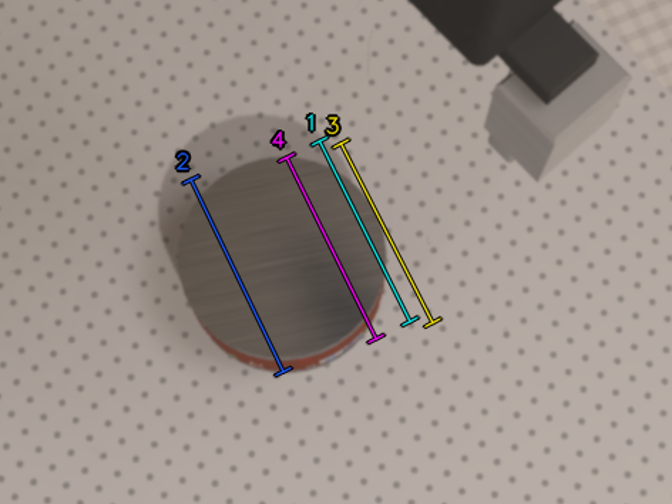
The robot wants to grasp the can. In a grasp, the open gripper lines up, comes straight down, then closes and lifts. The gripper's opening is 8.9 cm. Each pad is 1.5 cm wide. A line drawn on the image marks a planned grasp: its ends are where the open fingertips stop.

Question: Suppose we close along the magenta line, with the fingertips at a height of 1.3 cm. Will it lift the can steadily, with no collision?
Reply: Yes
